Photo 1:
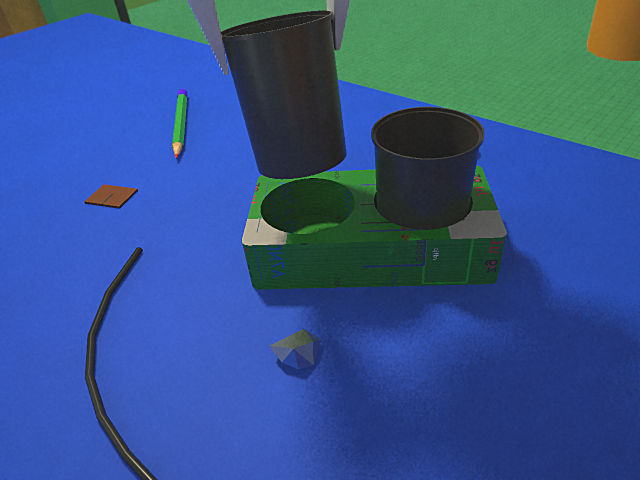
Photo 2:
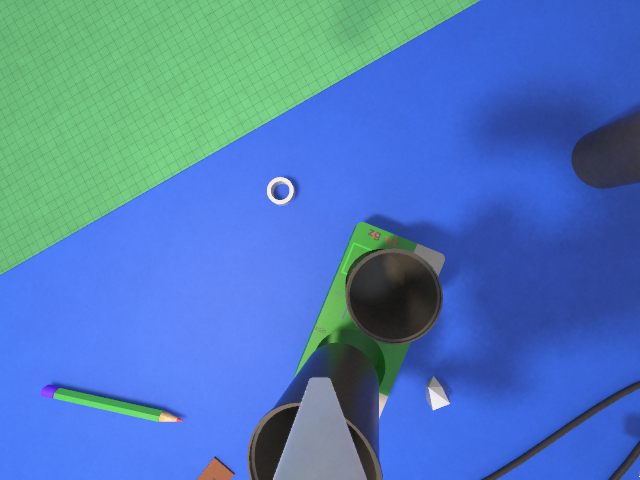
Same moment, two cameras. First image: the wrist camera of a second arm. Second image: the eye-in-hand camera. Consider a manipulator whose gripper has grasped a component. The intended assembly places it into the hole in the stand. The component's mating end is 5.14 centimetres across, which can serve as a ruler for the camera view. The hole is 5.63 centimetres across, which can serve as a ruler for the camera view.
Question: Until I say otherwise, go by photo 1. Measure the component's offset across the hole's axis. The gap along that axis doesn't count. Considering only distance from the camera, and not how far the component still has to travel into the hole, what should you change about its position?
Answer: Move it closer to the camera

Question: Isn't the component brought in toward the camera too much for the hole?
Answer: No

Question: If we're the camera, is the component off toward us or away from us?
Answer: away from us

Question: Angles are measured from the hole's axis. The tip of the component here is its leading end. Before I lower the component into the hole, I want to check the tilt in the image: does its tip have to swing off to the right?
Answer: No

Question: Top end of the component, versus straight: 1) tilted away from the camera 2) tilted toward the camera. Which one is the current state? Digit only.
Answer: 1
